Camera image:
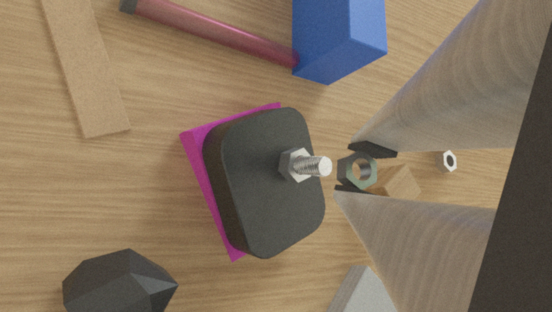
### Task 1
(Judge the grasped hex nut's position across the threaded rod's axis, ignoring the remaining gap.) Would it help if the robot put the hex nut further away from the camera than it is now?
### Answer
No

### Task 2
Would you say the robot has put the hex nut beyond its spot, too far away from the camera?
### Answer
Yes

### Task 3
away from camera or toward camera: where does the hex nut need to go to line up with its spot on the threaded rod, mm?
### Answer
toward camera, 2.3 mm

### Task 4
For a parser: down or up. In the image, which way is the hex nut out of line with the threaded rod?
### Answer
down

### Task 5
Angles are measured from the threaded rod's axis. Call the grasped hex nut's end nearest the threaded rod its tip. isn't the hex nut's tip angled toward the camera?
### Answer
no

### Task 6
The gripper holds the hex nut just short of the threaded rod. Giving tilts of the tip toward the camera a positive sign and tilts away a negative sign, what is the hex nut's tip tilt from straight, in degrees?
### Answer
-15°

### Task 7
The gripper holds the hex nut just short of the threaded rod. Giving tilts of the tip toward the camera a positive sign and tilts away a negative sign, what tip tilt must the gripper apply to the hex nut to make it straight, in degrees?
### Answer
+15°

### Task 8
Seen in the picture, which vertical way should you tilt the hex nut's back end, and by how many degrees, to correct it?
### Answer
Down, 10°
